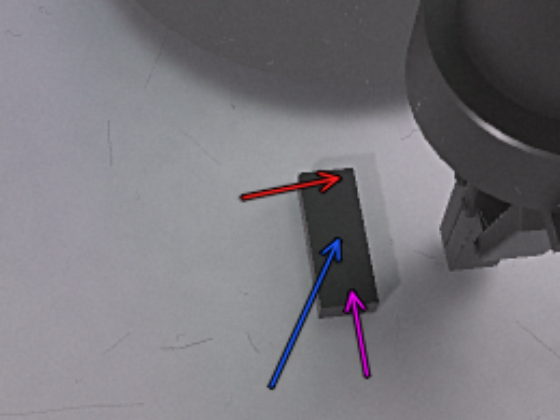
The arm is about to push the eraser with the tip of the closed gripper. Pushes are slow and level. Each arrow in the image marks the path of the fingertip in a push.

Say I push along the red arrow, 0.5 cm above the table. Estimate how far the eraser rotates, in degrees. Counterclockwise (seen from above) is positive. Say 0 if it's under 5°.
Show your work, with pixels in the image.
The push goes from (243, 197) to (337, 178).
In the image, it goes mostly right.
The center of mass is at (336, 241).
The push's line passes above the center of mass.
Pushing right, above the center of mass, turns it clockwise.
Answer: -40
